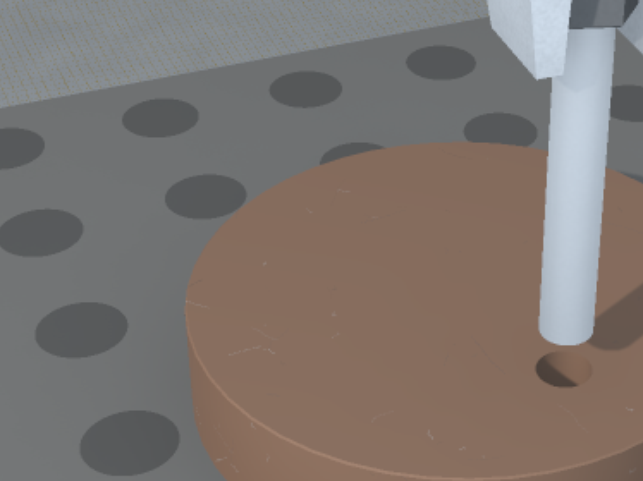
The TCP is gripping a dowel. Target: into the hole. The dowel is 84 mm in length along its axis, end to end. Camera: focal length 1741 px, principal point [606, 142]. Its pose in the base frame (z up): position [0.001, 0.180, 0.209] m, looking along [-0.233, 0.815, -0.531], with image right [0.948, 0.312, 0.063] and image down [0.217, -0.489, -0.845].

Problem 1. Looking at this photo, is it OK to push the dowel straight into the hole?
Yes. It's lined up and straight, so guide it straight in.

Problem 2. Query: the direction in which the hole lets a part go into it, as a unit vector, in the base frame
[0.00, 0.00, -1.00]

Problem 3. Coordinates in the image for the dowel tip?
[566, 328]

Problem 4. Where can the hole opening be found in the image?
[564, 369]

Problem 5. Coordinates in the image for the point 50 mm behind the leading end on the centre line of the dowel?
[582, 72]

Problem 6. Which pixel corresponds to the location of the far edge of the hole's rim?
[565, 351]

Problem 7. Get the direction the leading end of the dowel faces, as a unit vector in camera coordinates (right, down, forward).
[-0.06, 0.85, 0.53]

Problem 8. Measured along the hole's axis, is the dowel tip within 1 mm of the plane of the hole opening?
no

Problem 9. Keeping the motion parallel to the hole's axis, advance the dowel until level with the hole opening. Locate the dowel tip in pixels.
[563, 368]

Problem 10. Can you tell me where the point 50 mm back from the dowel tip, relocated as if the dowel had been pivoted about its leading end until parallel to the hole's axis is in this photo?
[582, 73]

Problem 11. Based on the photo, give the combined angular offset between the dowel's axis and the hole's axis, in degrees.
0°
